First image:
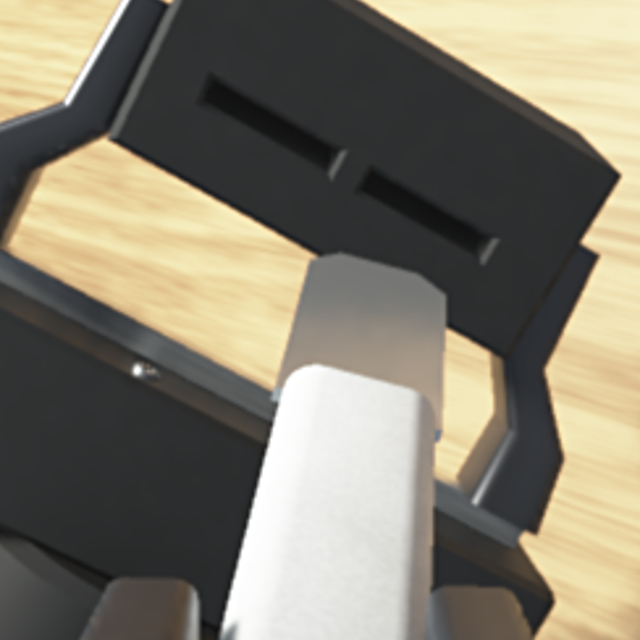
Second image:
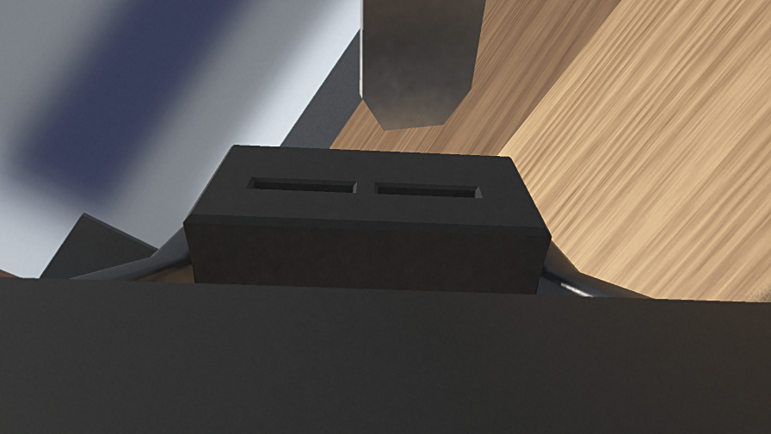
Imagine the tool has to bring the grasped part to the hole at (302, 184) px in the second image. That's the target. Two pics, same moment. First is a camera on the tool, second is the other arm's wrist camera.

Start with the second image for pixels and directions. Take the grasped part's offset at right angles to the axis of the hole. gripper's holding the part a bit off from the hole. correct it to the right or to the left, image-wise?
to the left

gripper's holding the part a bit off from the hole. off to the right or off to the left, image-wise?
to the right

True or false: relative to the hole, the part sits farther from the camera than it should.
False

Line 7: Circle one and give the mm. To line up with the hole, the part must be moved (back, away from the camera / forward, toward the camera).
Back, away from the camera, 9 mm

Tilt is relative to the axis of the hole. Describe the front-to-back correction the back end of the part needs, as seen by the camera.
Leaning away from the camera

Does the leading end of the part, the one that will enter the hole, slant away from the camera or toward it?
away

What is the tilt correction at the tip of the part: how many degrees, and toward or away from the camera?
7° toward the camera

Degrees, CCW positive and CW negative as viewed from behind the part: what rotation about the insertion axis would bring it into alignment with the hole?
-15°

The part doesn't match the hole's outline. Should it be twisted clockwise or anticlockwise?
clockwise

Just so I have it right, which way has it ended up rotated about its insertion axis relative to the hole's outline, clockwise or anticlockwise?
Anticlockwise
